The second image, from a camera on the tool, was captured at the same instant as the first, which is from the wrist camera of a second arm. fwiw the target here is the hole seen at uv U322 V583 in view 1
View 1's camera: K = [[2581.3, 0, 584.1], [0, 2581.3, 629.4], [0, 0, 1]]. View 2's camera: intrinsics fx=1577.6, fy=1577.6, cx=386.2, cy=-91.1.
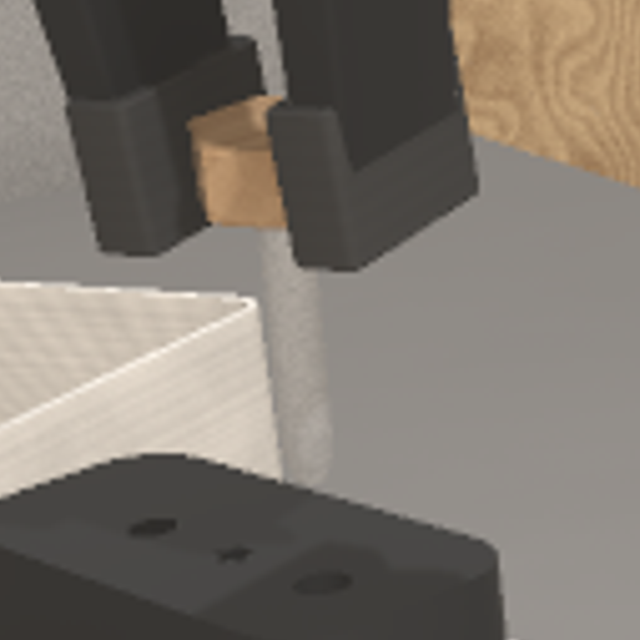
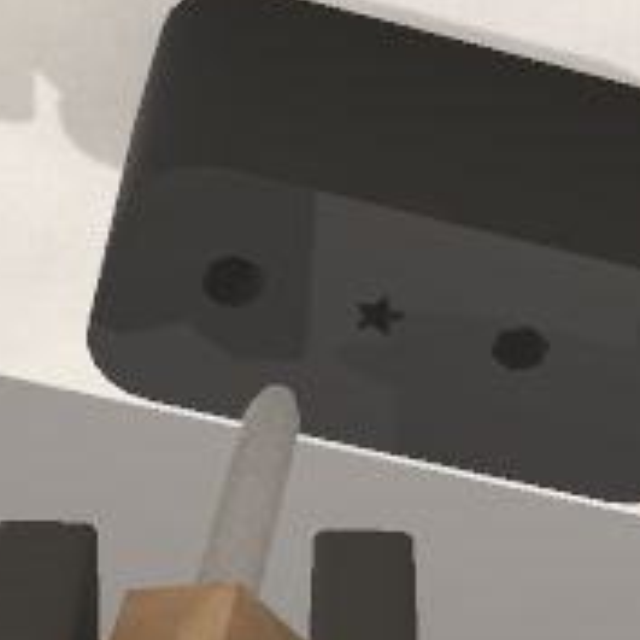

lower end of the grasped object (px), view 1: [310, 477]
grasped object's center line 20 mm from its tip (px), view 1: [293, 310]
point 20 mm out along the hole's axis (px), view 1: [298, 407]
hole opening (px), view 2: [233, 282]
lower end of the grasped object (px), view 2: [278, 398]
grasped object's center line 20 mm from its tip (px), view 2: [239, 545]
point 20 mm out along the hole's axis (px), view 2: [216, 428]
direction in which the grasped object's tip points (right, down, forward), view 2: [0.11, -0.37, 0.92]
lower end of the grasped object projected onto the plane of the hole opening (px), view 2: [282, 334]
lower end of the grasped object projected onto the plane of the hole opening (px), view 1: [321, 555]
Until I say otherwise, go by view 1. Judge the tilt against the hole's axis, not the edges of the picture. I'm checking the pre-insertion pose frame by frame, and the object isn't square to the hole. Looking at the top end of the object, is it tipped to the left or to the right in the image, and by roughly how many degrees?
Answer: To the right, about 2°
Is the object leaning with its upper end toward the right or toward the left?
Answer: Its upper end is leaning toward the right.
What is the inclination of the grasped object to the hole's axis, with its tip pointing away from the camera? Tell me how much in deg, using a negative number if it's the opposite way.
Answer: 9
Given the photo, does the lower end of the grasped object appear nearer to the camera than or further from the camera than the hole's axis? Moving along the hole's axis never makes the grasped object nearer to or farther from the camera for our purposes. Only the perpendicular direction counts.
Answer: further
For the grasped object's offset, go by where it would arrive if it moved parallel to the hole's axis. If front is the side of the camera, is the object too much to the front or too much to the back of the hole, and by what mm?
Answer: Too much to the back, 8.7 mm.
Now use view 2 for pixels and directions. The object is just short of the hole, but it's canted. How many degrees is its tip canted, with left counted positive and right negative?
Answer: -7°
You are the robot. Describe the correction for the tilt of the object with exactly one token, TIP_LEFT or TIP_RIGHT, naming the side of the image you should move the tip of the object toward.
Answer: TIP_LEFT
